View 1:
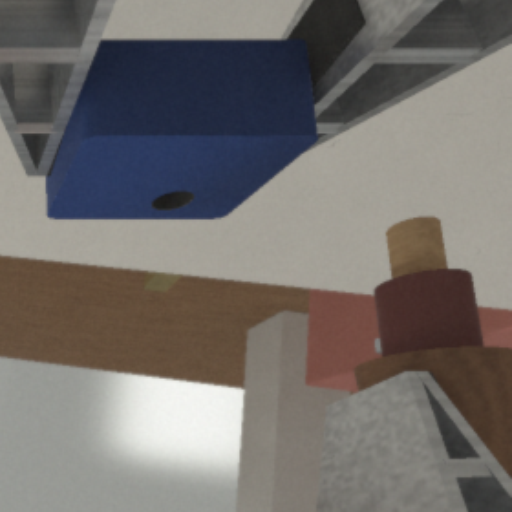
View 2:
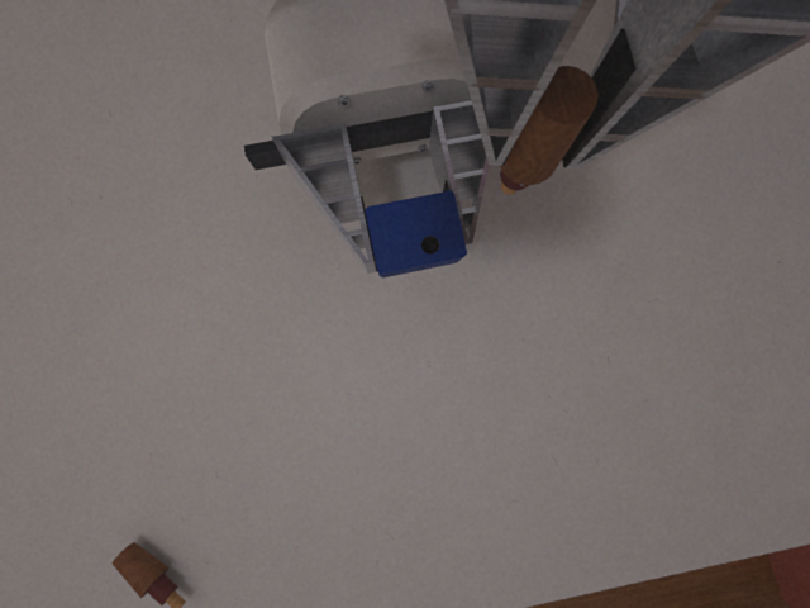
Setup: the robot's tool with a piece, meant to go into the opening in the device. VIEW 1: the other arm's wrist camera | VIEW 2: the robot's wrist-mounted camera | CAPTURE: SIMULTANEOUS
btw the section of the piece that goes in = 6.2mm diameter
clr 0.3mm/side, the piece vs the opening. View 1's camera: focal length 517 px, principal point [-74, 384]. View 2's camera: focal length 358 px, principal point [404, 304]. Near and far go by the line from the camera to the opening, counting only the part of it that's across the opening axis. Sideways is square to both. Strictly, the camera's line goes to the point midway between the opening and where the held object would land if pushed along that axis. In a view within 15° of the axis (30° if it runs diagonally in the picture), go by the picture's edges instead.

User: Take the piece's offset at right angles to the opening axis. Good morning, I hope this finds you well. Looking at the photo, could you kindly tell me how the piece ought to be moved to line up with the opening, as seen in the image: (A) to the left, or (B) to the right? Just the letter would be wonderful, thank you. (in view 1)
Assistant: A
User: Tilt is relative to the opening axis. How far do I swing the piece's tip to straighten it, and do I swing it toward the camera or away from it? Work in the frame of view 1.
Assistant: 5°, toward the camera
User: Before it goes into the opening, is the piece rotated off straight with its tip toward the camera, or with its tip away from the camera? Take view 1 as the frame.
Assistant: It's rotated with its tip away from the camera.
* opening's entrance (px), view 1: [172, 201]
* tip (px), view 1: [412, 226]
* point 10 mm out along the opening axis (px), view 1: [176, 252]
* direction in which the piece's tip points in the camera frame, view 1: [0.06, -0.98, 0.21]
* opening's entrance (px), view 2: [430, 245]
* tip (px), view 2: [509, 186]
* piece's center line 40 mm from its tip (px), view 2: [550, 120]
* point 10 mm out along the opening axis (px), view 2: [433, 239]
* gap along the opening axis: 11.2 mm
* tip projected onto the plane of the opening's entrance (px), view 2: [499, 196]
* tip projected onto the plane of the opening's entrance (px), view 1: [402, 160]
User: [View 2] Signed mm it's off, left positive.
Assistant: -27.1 mm
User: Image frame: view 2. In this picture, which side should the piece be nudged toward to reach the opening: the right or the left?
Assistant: It should be nudged toward the left.
